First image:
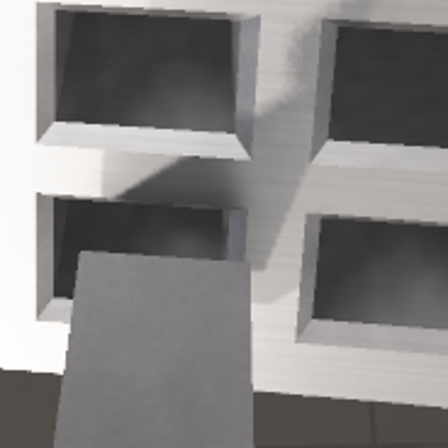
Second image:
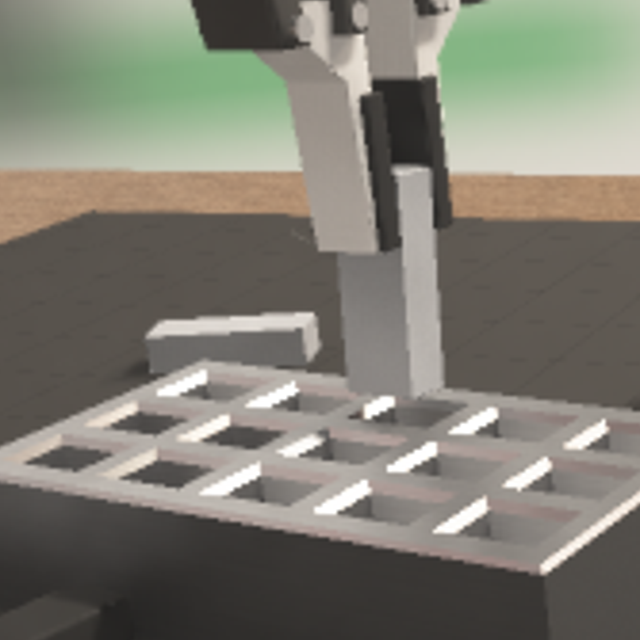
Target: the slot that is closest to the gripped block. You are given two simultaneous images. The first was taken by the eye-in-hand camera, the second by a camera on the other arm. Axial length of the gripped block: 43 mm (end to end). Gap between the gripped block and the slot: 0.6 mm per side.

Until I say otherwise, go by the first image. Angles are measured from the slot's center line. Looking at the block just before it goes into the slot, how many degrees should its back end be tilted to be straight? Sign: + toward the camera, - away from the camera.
+5°
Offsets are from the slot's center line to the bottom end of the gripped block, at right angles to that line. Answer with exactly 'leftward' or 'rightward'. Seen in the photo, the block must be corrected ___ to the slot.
leftward
